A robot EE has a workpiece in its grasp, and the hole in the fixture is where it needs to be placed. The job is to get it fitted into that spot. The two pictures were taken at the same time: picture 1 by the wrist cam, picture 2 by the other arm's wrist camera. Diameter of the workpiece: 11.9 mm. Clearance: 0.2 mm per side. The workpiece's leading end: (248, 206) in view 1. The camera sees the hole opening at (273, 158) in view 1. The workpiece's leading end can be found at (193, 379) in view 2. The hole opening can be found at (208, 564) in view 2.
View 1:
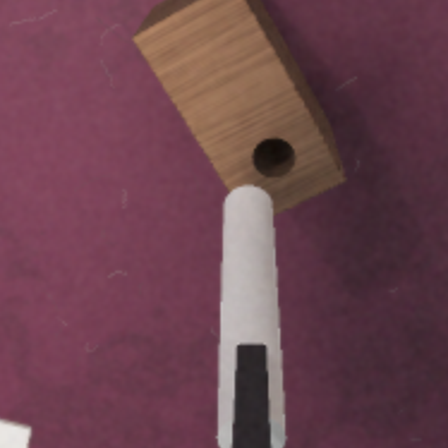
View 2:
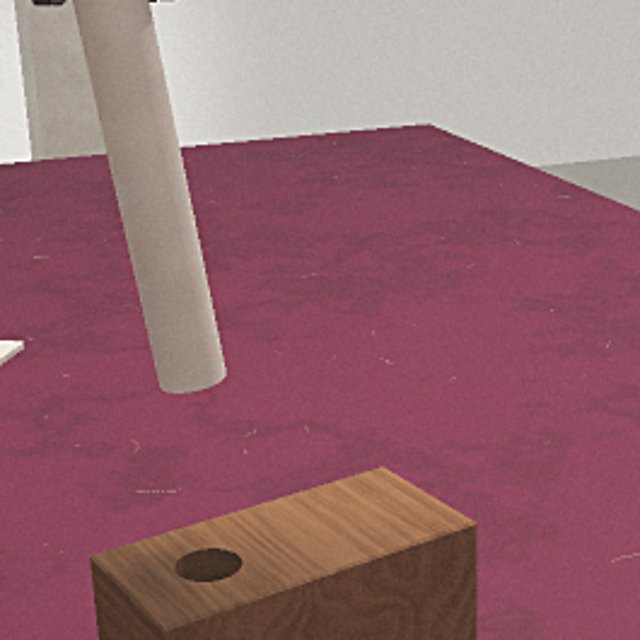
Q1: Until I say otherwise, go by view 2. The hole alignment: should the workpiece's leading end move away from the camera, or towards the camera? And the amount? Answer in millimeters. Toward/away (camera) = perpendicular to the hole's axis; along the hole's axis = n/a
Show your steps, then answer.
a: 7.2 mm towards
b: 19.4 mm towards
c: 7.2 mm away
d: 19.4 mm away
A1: View 2: tip at (193, 379), hole at (208, 564)
View 1: tip at (248, 206), hole at (273, 158)
Let g be the gap along the axis, d the offset away from view 2's camera, and s the offset to the right in view 2
s ≈ -0.3 mm
In view 2 it looks 32.6 mm out along the axis: 0.88 g + 0.48 d = 32.6
In view 1 it looks -7.2 mm across the axis (right is positive): -1.0 d + 0.02 s = -7.2
Solving: g = 33.1 mm, d = 7.2 mm
=> a
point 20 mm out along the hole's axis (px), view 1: (275, 184)
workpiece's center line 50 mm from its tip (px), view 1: (250, 336)
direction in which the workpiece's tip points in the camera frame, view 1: [-0.01, -0.72, 0.70]
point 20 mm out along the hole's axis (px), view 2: (201, 464)
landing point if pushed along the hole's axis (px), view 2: (205, 546)
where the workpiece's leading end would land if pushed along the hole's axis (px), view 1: (248, 160)
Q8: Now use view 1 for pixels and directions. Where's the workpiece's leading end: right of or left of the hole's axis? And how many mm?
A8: left, 7.1 mm
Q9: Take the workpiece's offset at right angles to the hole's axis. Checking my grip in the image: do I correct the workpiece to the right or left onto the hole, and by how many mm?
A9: Right, 7.1 mm
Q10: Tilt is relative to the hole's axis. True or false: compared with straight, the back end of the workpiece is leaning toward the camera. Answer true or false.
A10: false
